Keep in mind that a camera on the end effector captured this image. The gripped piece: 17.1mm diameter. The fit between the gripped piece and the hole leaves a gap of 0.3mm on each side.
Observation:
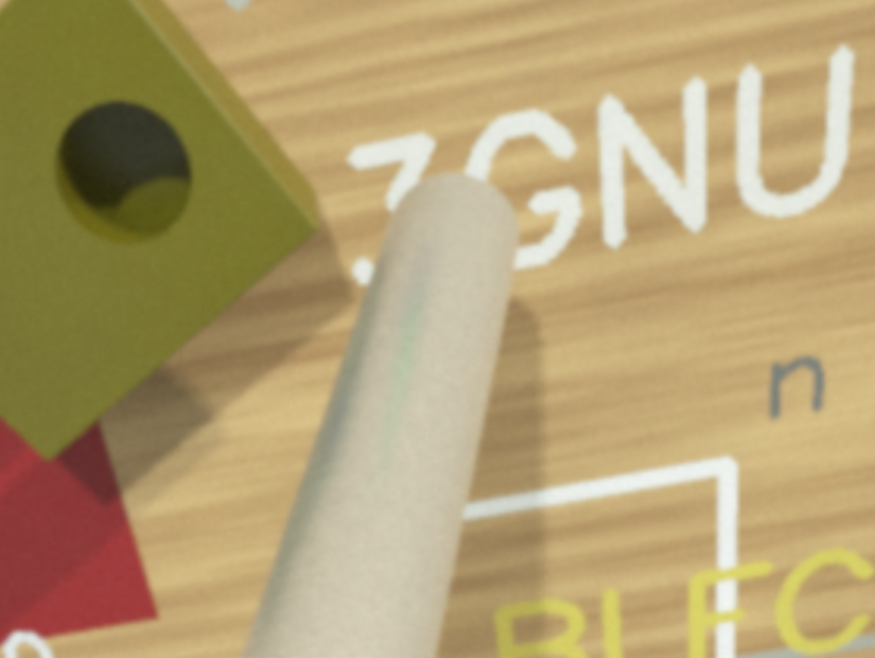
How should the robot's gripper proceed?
Tilt the gripped piece's back end 14° right and 12° closer to the camera, pivoting on its tip. Move the gripped piece 42.2 mm left and 8.1 mm closer to the camera. Then slide it straight in.
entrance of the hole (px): (123, 175)
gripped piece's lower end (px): (453, 237)
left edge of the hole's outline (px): (55, 178)
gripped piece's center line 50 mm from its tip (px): (387, 480)
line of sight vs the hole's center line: 15°
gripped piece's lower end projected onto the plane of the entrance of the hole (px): (448, 225)
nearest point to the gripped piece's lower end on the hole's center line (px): (119, 186)
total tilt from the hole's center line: 18°
